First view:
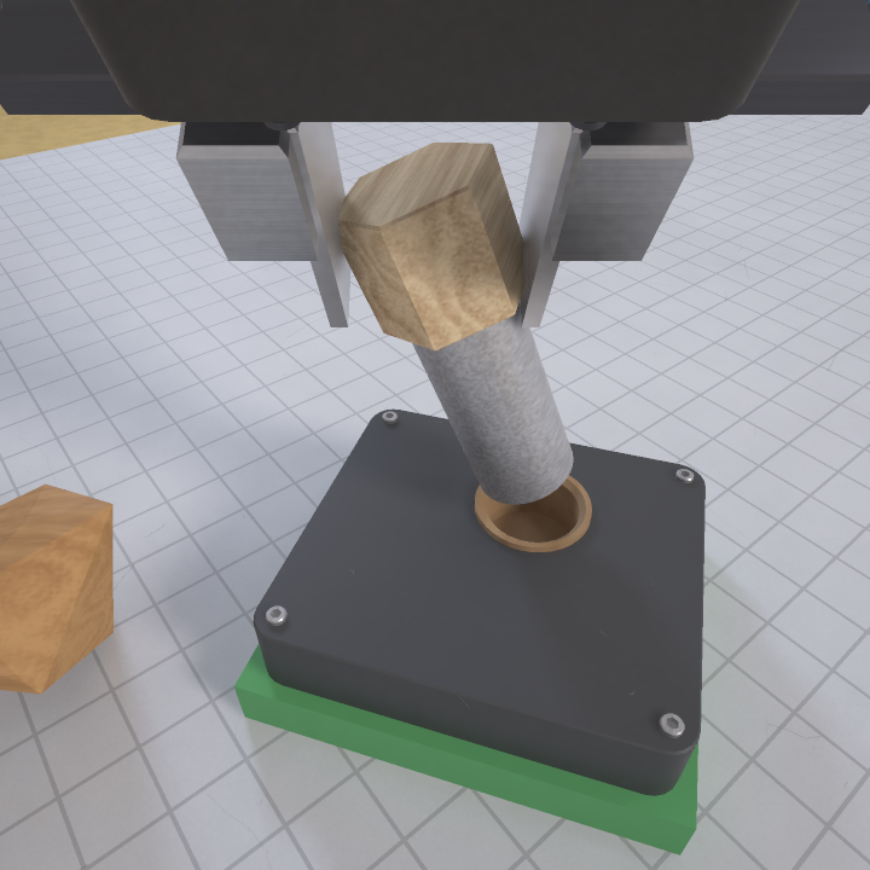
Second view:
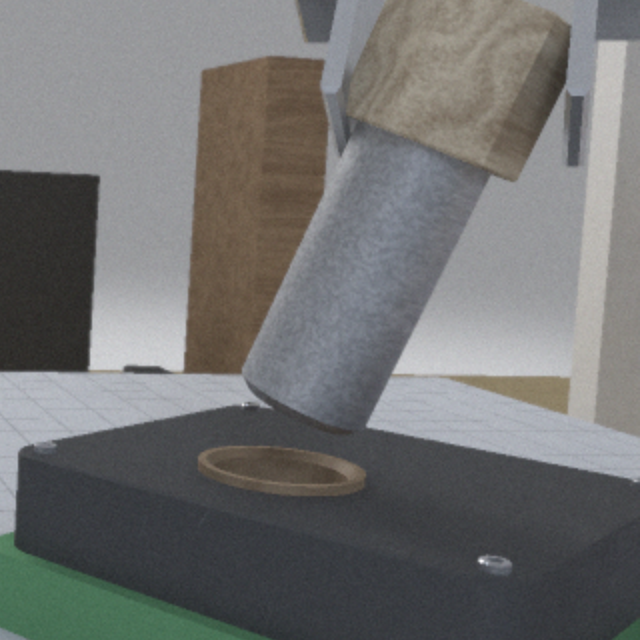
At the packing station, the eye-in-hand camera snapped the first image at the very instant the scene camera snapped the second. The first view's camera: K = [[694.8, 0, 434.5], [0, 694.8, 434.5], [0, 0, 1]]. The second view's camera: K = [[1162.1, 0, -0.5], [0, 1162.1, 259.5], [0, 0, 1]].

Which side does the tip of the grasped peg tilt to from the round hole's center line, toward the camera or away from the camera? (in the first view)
Away
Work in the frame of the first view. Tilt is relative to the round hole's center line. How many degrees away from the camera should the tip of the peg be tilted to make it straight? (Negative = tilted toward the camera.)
-5.2°
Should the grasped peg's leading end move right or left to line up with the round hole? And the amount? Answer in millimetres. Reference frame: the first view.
Right, 2.2 mm
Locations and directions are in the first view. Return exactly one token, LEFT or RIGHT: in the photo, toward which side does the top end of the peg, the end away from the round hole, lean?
LEFT
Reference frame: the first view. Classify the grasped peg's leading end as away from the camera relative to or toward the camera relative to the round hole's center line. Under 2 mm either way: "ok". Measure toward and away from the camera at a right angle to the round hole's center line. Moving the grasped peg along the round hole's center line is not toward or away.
ok
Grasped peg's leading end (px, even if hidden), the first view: (527, 472)
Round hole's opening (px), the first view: (533, 502)
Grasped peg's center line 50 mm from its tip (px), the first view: (457, 301)
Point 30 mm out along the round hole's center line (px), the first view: (545, 408)
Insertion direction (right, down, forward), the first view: [0.00, 0.76, 0.65]
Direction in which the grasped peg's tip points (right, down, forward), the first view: [0.35, 0.70, 0.62]
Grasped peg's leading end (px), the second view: (297, 407)
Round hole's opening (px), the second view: (280, 464)
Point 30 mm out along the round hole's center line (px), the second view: (291, 297)
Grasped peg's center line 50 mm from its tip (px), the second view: (424, 145)
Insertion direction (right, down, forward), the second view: [-0.05, 1.00, 0.07]
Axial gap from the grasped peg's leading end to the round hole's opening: 10.5 mm
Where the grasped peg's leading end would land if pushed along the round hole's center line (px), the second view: (293, 466)
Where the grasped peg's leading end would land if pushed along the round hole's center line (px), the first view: (523, 503)
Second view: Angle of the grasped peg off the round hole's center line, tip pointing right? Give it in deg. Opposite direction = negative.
-20.5
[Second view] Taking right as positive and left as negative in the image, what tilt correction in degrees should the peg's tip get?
20.5°
